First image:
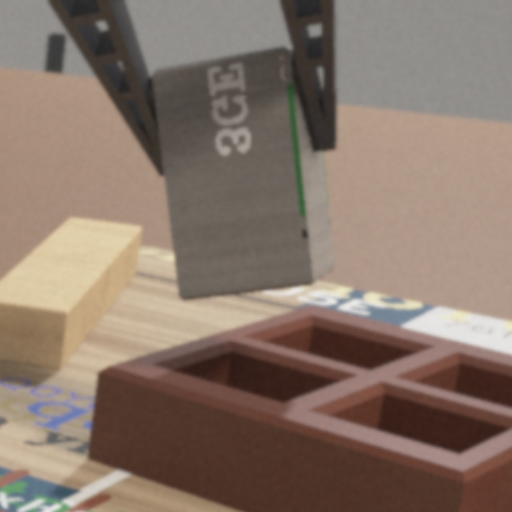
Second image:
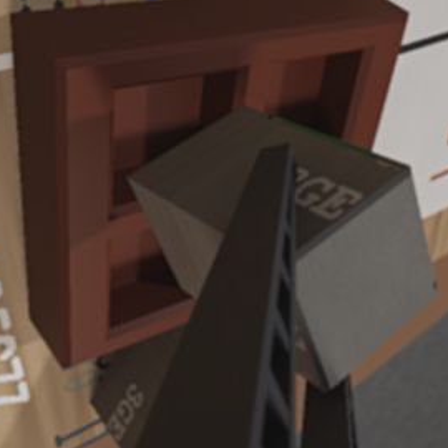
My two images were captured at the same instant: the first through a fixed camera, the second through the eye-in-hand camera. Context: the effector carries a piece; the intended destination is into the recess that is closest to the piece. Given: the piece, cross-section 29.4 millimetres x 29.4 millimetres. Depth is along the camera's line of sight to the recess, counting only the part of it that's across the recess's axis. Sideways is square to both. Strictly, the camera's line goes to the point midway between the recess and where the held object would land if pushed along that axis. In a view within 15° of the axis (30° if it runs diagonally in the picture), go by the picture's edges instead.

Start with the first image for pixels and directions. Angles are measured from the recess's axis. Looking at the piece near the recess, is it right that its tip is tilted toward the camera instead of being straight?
Yes

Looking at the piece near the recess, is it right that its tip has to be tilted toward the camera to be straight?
No

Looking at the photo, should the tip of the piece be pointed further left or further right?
It should be pointed further left.

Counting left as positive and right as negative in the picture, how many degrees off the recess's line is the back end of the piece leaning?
15.0°

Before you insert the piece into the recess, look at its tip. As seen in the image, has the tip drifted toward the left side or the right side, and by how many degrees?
The right side, 15.0 degrees

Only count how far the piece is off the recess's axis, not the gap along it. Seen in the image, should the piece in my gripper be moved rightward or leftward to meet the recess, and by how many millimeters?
Rightward, 2.2 mm

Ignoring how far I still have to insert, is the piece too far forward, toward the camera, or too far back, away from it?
It's too far forward.
